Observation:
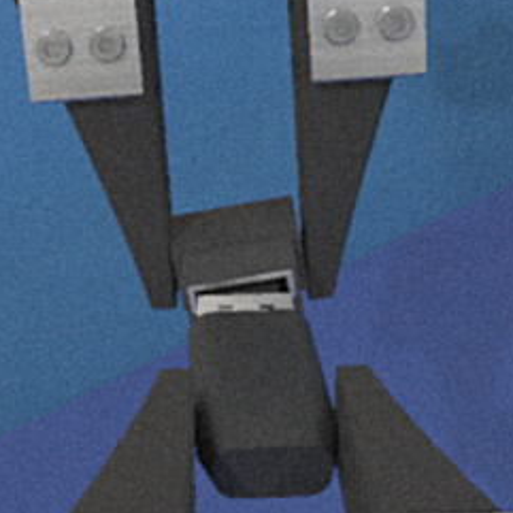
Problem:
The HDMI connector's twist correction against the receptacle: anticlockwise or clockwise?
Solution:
The twist correction is anticlockwise.
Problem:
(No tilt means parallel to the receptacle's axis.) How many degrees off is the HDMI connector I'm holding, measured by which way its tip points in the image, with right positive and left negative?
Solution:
-2°
